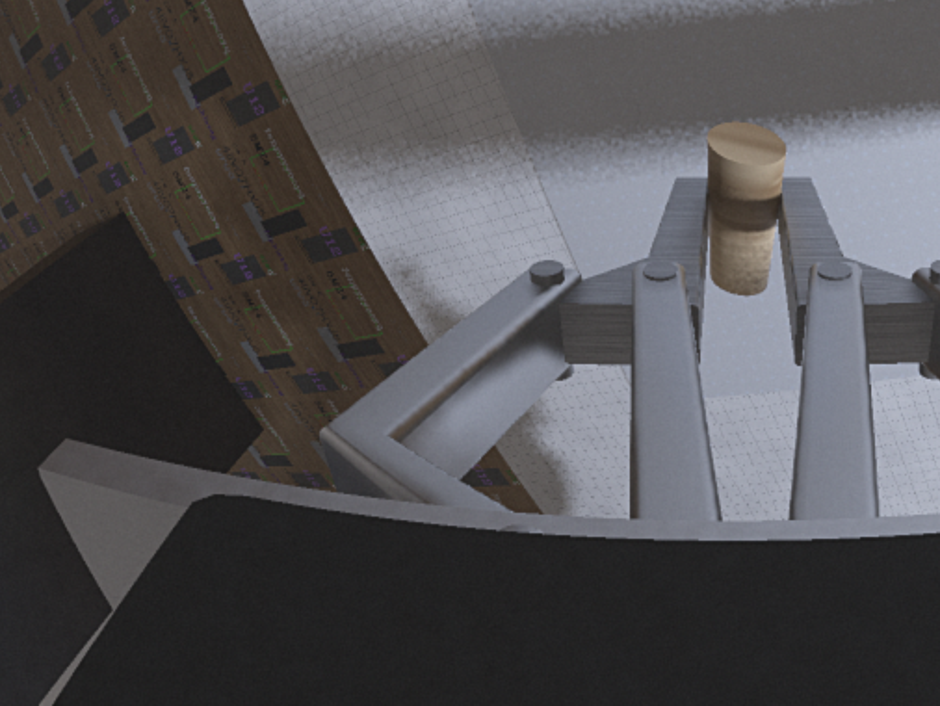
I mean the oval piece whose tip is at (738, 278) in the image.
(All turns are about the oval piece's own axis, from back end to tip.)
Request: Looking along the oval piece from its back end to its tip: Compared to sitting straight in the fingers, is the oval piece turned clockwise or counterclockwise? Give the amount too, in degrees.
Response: clockwise, 14.8°
